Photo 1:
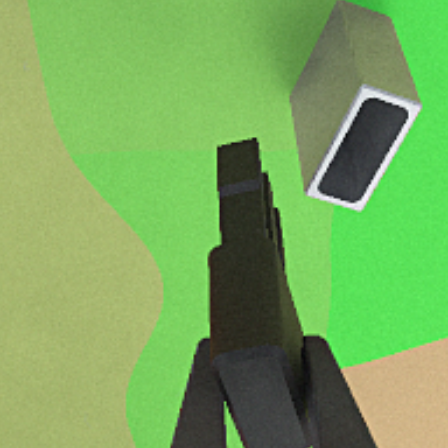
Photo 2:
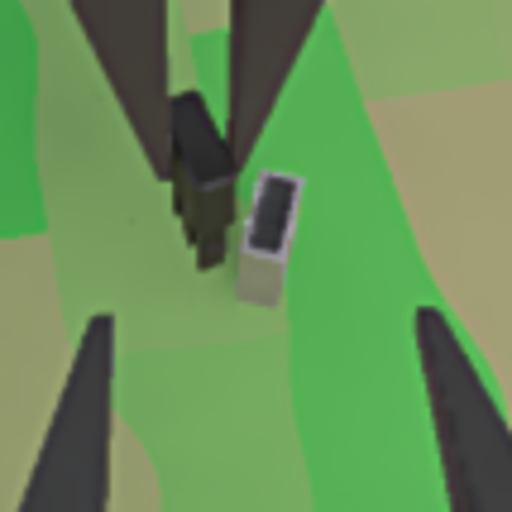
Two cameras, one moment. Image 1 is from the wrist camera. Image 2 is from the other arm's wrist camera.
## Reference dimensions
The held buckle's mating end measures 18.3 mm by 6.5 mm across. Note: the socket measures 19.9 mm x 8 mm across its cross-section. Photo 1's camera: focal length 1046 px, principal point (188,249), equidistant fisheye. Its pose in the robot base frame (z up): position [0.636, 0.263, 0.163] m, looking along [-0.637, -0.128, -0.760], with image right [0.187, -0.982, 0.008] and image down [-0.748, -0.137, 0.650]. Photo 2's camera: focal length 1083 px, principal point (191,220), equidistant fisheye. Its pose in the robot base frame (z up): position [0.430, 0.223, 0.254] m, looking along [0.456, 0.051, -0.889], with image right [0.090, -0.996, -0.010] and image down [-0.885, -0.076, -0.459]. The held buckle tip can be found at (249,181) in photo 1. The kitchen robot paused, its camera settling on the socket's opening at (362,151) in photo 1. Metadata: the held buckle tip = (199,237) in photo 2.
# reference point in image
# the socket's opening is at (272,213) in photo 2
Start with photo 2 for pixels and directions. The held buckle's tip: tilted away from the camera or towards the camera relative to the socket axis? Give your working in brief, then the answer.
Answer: Tip at (199,237)
30 mm back along its center line: (197,176)
If it were straight, that would be at (198,172)
The difference has a component of 3.9 px towards the camera
At about 4.23 px/mm, that's 3.9 / 4.23 = 0.9 mm
Its rear end leans asin(0.9 / 30) = 2° that way, so its tip points away from the camera
Final answer: Away
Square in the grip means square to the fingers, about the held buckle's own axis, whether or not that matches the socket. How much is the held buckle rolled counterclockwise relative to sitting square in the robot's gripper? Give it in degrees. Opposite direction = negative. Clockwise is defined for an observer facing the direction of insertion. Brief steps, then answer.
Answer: Across its tip, its midline runs from (186,242) to (212,232)
Square in the fingers, that would run from (185,239) to (213,236)
So it's rolled about 16° counterclockwise
Final answer: 16
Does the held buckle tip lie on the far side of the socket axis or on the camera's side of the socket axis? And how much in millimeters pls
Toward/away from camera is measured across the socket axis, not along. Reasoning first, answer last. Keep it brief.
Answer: Photo 2: tip at (199,237), socket at (272,213)
Photo 1: tip at (249,181), socket at (362,151)
Let g be the gap along the axis, d the offset away from photo 2's camera, and s the offset to the right in photo 2
s ≈ -16.7 mm
In photo 2 it looks -7.5 mm out along the axis: 0.47 g + 0.88 d + 0.06 s = -7.5
In photo 1 it looks 0.4 mm out along the axis: 0.59 g - 0.72 d + 0.36 s = 0.4
Solving: g = 1.1 mm, d = -8.0 mm
Final answer: 8.0 mm to the camera's side
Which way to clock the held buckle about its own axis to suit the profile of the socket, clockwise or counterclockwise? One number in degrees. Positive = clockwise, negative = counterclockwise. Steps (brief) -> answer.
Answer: Across its tip, its midline runs from (186,242) to (212,232)
Matched to the socket, that would run from (185,234) to (212,240)
So it's rolled about 36° counterclockwise
Final answer: 36
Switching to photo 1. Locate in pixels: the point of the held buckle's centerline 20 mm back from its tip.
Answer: (255,268)
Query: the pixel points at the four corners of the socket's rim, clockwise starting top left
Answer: (366,94), (412,110), (358,205), (314,191)
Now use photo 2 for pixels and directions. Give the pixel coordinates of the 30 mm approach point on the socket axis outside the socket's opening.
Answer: (280,147)
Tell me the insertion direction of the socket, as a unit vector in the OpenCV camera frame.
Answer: [0.01, 0.46, 0.89]
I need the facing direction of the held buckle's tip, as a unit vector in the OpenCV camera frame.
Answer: [0.01, 0.43, 0.90]
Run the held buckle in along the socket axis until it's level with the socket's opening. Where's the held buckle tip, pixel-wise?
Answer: (199,239)
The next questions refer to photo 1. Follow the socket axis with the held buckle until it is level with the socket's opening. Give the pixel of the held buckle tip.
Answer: (249,177)
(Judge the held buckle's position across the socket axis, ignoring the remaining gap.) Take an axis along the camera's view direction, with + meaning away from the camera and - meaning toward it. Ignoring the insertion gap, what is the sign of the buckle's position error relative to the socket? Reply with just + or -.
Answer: +
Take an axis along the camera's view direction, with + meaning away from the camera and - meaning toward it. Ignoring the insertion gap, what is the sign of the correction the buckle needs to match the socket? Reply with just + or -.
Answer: -
